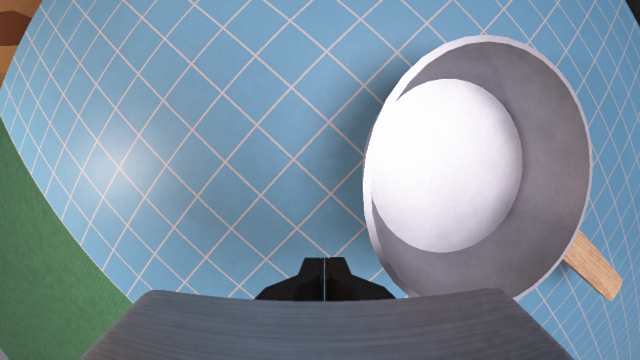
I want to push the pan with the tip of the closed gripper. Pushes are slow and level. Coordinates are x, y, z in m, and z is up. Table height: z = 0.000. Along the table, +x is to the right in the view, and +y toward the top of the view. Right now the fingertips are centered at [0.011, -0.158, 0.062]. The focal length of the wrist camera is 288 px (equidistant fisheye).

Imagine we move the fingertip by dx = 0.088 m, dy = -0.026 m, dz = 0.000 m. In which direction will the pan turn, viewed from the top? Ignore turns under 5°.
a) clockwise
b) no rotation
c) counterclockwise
c

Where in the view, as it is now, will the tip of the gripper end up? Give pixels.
[474, 304]

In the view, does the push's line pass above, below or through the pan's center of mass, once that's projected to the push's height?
Below it

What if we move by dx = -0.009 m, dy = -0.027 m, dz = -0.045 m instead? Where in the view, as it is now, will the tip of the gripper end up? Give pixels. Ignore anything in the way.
[310, 277]

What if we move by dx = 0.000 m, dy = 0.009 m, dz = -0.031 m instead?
[324, 235]
